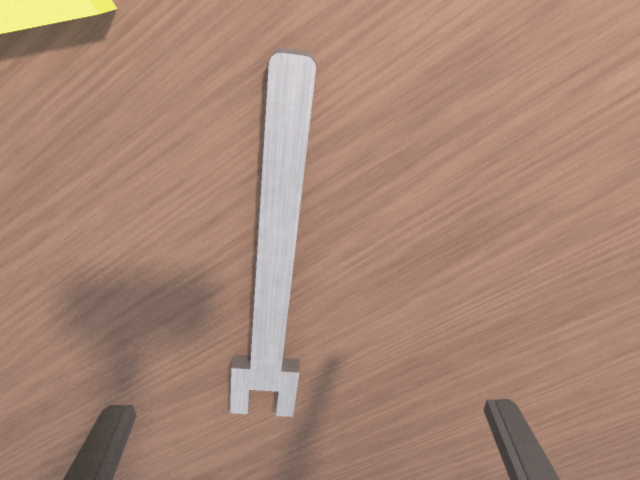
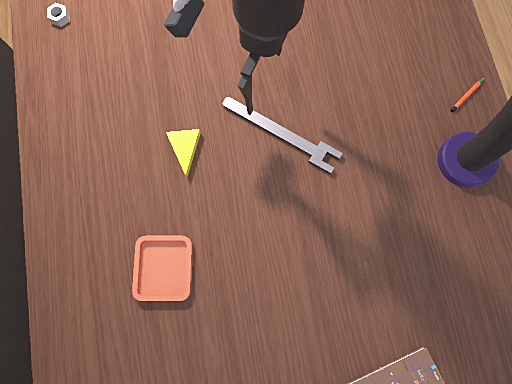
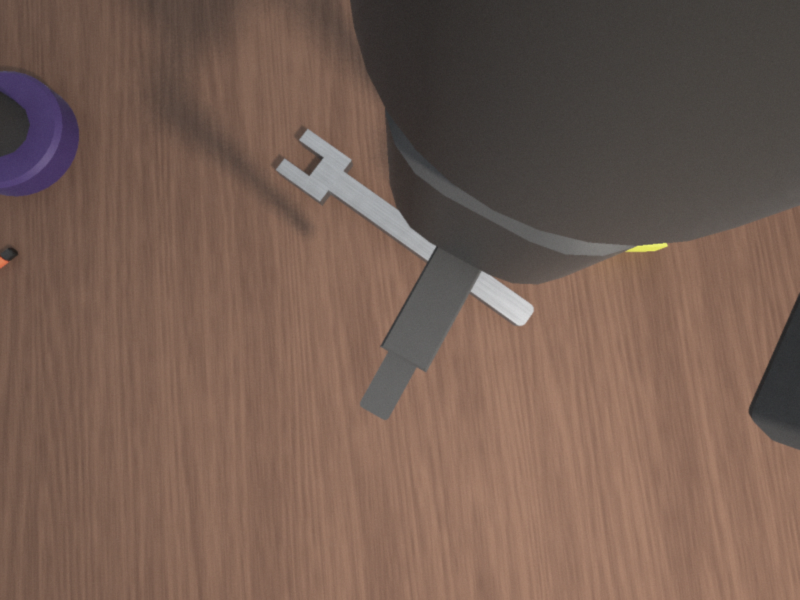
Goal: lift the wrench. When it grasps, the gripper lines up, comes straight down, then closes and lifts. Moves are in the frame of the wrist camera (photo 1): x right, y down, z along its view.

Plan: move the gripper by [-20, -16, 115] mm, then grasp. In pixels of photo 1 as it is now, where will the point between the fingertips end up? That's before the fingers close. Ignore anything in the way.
[277, 294]

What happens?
It's held firmly, and lifts cleanly.

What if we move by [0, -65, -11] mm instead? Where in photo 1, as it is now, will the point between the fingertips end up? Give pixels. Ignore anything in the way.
[310, 151]
